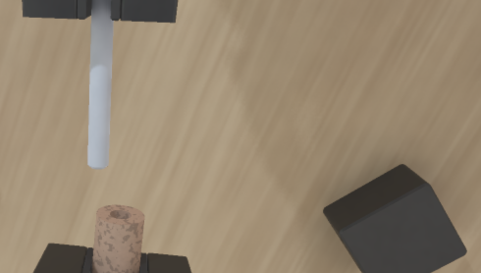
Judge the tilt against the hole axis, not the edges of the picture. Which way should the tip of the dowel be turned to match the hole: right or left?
Left

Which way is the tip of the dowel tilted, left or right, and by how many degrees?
Right, 3 degrees

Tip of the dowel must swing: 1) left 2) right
1

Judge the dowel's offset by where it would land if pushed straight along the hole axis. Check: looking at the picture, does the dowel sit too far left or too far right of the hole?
Too far left

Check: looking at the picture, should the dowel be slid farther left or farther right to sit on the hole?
Farther right

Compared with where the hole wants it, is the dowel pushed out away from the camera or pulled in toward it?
Pulled in
